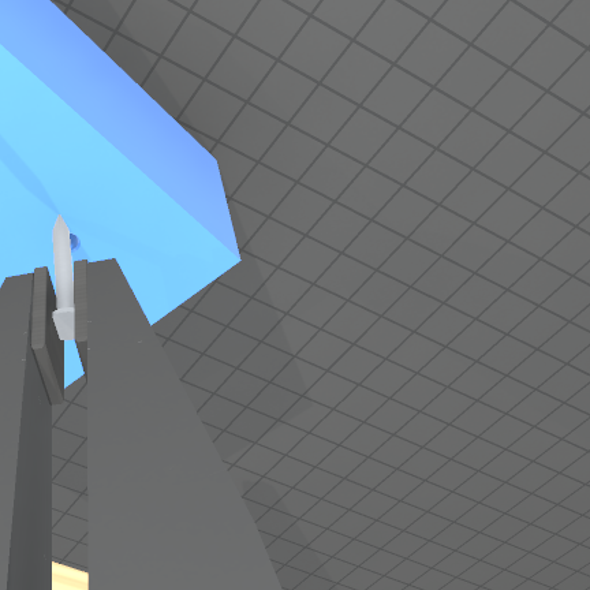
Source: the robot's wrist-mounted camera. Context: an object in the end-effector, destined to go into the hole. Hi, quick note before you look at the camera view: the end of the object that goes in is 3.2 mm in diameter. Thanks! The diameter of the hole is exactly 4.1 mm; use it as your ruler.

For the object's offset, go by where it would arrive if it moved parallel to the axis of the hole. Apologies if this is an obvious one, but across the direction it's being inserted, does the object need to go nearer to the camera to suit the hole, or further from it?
further
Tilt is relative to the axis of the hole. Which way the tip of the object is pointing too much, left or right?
It points too much to the left.
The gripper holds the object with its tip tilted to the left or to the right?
The tip is tilted to the left.
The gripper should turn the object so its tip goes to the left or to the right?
So the tip goes to the right.
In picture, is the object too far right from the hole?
No
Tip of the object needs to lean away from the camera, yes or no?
Yes
